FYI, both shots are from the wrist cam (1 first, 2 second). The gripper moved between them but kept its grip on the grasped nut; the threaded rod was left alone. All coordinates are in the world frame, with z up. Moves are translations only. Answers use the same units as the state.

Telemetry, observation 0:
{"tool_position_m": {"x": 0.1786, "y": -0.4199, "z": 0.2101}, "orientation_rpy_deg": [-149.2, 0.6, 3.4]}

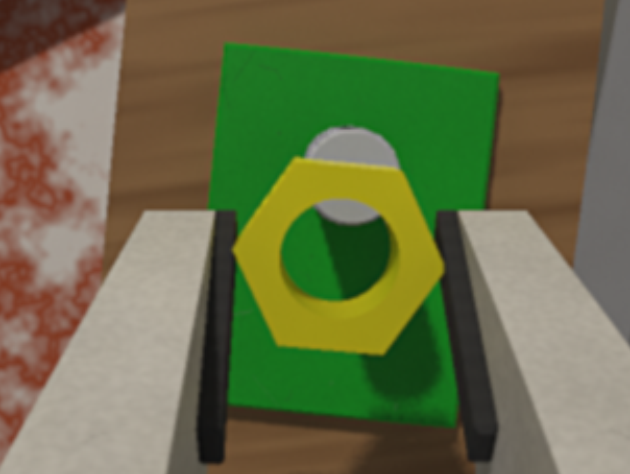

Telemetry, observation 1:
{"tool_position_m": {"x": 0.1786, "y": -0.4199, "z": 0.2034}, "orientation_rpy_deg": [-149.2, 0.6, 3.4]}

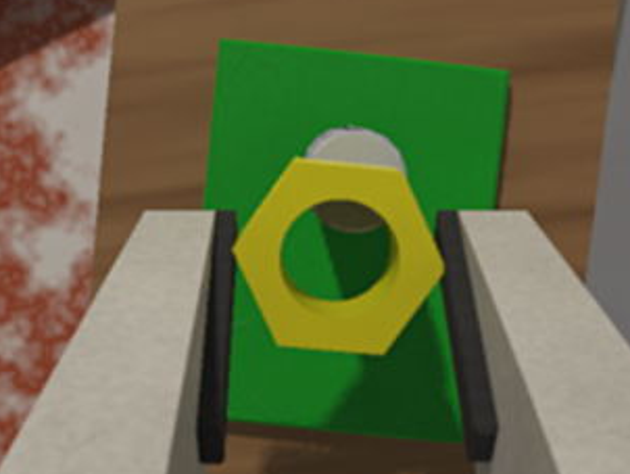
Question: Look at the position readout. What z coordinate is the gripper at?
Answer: 0.2034
